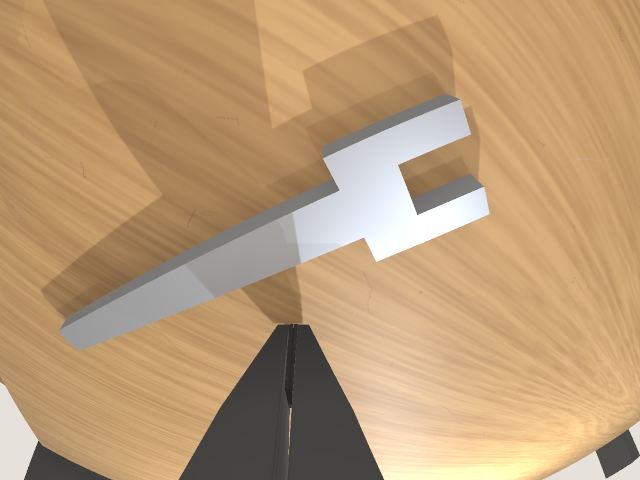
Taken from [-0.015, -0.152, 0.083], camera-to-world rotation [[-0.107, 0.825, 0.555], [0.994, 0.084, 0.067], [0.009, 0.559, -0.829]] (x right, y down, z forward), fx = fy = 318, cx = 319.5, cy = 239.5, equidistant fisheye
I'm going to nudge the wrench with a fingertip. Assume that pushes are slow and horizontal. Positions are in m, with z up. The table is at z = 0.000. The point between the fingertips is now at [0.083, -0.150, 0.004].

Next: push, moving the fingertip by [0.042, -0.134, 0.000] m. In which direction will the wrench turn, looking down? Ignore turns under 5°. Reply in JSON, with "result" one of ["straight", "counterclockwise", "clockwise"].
{"result": "straight"}

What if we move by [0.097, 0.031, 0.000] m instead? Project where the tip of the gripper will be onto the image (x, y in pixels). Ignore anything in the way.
[336, 430]

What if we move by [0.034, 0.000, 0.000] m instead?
[291, 378]

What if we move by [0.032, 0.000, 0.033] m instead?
[288, 441]
